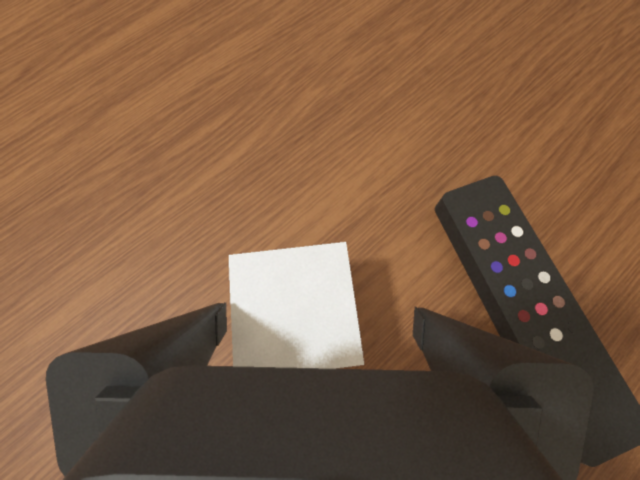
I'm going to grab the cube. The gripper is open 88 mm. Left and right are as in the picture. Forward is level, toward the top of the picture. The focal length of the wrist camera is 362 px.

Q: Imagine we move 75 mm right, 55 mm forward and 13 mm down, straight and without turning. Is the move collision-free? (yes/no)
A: no
